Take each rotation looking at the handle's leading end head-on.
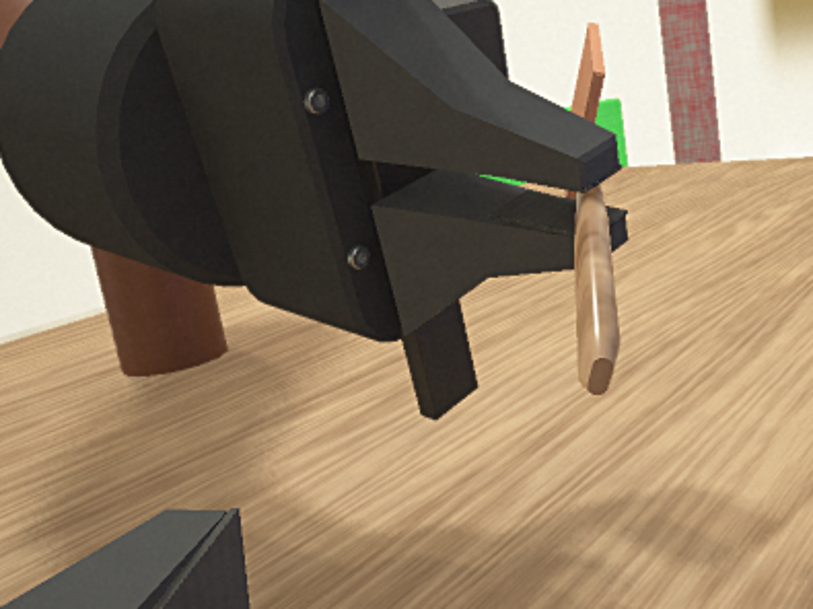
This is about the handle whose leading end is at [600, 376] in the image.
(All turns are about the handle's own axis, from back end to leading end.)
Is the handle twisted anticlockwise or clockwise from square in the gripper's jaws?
clockwise
